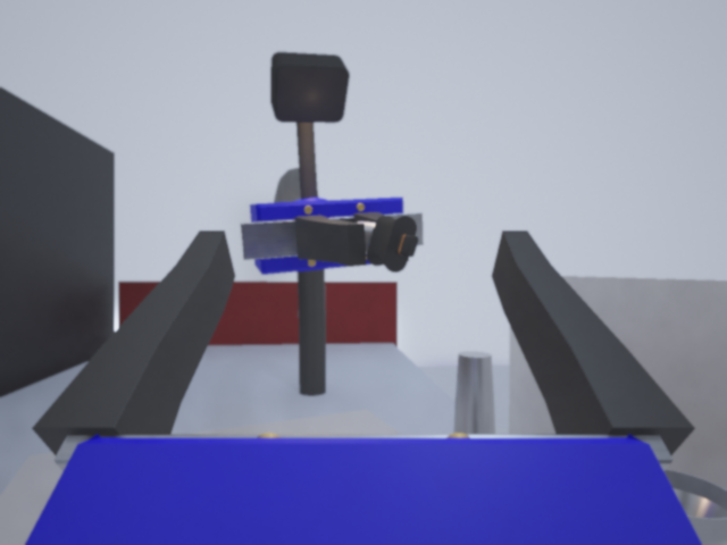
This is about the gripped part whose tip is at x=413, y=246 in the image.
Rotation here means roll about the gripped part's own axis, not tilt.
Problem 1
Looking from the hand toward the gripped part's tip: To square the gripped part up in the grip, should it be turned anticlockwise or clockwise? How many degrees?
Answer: Clockwise, 20°
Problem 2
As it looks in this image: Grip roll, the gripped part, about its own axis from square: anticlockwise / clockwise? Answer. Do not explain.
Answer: Clockwise
